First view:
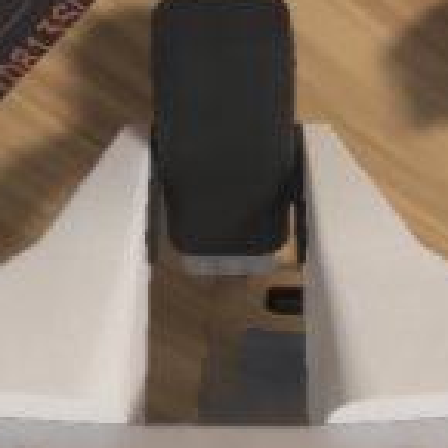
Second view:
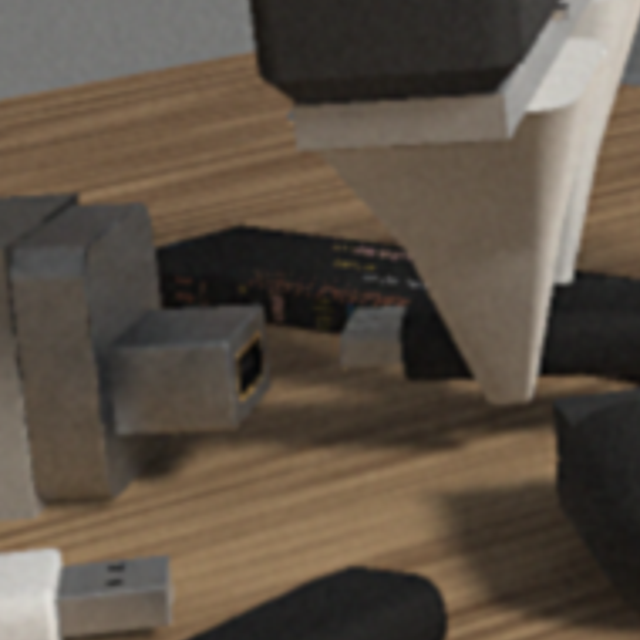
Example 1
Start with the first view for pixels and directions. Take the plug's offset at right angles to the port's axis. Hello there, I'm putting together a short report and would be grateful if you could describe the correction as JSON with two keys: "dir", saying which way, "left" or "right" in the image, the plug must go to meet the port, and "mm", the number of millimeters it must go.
{"dir": "right", "mm": 11.3}

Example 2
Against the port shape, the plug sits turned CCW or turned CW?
CCW

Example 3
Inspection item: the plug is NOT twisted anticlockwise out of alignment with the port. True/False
False

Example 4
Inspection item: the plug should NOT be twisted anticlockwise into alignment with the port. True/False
True
